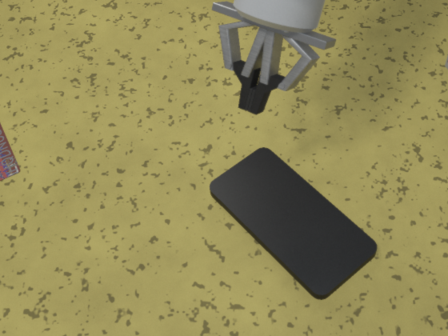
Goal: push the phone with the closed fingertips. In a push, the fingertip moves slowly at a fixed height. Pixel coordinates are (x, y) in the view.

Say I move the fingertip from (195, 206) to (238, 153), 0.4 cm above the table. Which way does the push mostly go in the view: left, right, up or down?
up

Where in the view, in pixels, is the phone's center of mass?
(290, 217)

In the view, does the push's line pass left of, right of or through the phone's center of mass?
Left of it

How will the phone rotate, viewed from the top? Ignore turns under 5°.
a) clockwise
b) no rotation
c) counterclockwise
a
